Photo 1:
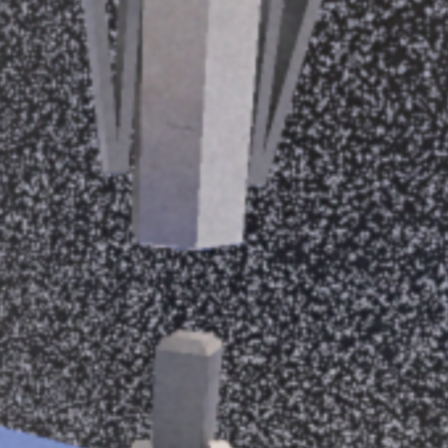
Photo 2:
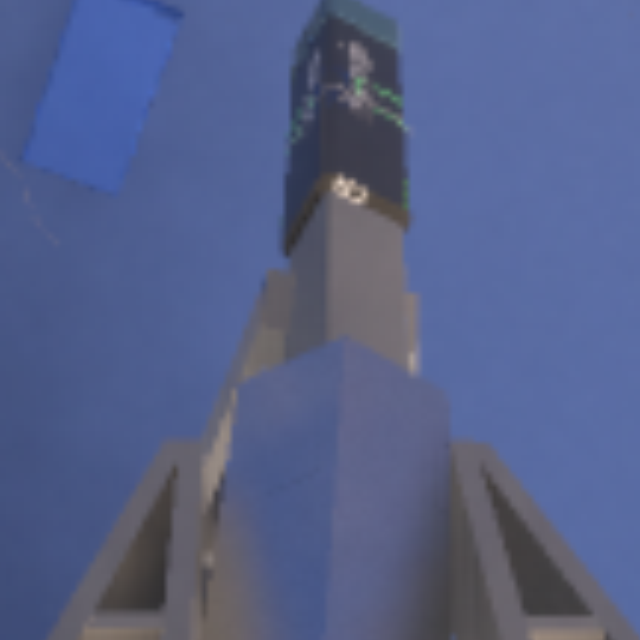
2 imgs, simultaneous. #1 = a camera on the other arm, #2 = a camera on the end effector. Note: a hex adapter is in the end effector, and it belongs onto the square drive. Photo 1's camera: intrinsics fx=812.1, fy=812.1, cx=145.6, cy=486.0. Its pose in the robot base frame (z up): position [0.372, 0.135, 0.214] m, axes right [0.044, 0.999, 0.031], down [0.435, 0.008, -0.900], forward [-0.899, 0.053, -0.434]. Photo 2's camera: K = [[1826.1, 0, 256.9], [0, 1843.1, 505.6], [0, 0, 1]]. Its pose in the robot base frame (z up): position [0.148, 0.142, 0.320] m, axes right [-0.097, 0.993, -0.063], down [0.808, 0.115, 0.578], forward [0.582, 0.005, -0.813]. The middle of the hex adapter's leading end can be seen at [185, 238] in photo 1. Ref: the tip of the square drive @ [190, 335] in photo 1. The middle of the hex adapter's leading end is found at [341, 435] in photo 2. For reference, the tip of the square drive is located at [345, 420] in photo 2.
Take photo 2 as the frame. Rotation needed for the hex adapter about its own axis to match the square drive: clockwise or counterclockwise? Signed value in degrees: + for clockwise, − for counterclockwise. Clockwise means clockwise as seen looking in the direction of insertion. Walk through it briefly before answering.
Across its leading end, its midline runs from [239, 430] to [444, 440]
Matched to the square drive, that would run from [250, 392] to [430, 477]
So it's rolled about 27° counterclockwise
Answer: 27
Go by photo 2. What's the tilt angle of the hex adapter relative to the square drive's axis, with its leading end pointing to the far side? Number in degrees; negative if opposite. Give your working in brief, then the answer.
If it were straight, the hex adapter would be seen about 31° from end-on
It's seen about 35° from end-on
Its tail end leans 35 - 31 = 4° to the far side, so its leading end points to the near side
Answer: -4
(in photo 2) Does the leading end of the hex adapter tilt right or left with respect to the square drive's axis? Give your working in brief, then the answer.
Leading end at [341, 435]
20 mm back along its center line: [331, 590]
If it were straight, that would be at [340, 575]
The difference has a component of 9.9 px left
At about 13.42 px/mm, that's 9.9 / 13.42 = 0.7 mm
Its tail end leans asin(0.7 / 20) = 2° that way, so its leading end points right
Answer: Right
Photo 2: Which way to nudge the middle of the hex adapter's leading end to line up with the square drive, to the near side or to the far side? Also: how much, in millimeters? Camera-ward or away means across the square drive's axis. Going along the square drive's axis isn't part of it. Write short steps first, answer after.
Photo 2: leading end at [341, 435], square drive at [345, 420]
Photo 1: leading end at [185, 238], square drive at [190, 335]
Let g be the gap along the axis, d the offset away from photo 2's camera, and s the offset to the right in photo 2
s ≈ -0.3 mm
In photo 2 it looks 1.2 mm out along the axis: 0.51 g + 0.86 d = 1.2
In photo 1 it looks 15.9 mm out along the axis: 0.98 g - 0.21 d + 0.05 s = 15.9
Solving: g = 14.7 mm, d = -7.3 mm
Answer: 7.3 mm to the far side
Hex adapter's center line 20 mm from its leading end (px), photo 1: [191, 108]
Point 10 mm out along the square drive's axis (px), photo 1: [194, 274]
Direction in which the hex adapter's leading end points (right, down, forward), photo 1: [-0.02, 0.88, 0.47]
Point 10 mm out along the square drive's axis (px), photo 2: [344, 479]
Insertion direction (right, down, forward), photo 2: [0.04, -0.55, 0.83]
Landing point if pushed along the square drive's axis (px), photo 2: [342, 350]
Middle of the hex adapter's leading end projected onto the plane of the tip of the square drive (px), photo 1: [179, 325]
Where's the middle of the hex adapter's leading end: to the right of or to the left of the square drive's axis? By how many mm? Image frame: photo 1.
1.9 mm left
